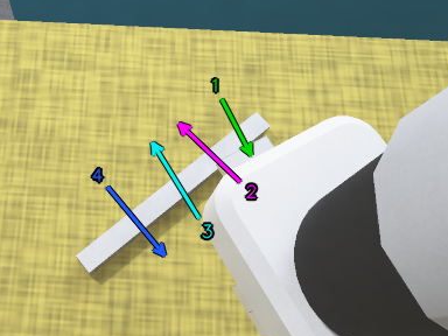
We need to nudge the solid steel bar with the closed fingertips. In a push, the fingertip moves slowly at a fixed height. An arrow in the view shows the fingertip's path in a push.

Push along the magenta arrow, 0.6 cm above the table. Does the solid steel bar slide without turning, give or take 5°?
No
